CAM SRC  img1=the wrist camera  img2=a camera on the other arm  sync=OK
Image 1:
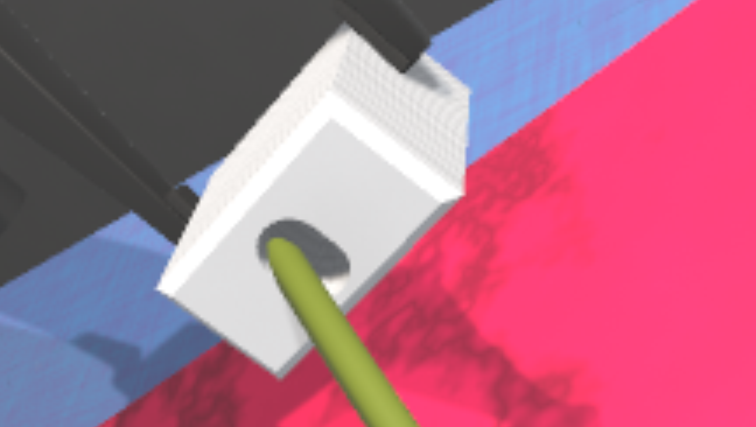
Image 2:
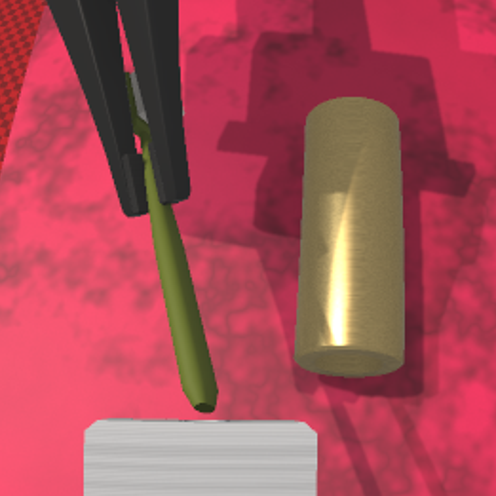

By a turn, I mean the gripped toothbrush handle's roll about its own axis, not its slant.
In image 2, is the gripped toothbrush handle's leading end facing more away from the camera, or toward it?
Toward
